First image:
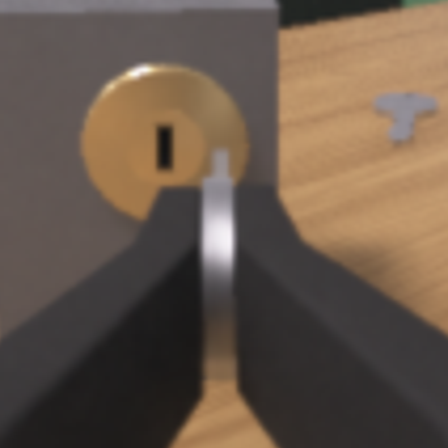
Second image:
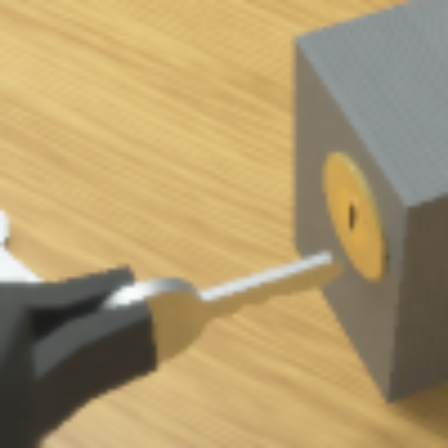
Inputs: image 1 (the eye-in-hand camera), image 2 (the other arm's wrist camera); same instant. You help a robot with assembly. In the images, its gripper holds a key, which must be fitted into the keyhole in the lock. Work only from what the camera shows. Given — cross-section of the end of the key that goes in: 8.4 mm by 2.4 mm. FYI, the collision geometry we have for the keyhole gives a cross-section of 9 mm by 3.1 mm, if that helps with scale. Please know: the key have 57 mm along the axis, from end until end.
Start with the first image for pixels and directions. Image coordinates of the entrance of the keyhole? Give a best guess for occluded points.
(164, 148)

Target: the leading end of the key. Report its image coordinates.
(221, 168)

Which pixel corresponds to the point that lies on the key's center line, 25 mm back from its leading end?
(220, 222)

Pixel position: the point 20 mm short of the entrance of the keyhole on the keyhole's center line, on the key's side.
(159, 189)

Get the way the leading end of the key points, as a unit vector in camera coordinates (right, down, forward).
[0.01, -0.15, 0.99]

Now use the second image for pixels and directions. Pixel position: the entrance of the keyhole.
(352, 218)

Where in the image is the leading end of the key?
(341, 264)

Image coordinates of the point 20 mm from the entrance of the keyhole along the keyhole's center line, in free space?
(269, 246)

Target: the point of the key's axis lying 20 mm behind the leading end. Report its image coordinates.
(256, 291)

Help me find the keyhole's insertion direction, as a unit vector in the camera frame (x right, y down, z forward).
[0.91, -0.28, 0.30]

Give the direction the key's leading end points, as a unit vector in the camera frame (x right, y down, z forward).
[0.92, -0.25, 0.31]

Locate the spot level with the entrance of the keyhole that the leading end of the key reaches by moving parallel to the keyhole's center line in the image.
(371, 253)

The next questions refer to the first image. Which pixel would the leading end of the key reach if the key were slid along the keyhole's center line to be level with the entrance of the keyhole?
(220, 153)

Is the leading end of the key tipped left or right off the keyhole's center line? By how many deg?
1.1° right

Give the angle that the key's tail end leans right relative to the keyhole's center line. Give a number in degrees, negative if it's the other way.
-1.1

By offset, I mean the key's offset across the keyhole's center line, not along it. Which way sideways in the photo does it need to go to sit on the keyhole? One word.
left

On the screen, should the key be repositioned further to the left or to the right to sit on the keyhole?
It should be repositioned further to the left.

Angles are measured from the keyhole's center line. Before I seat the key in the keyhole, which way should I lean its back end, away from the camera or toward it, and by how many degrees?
Away from the camera, by 1.8 degrees.

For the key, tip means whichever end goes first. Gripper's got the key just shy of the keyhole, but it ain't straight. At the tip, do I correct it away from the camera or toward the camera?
Toward

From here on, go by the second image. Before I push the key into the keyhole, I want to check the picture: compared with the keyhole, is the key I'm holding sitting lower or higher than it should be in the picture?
lower

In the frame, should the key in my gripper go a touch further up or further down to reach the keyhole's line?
up
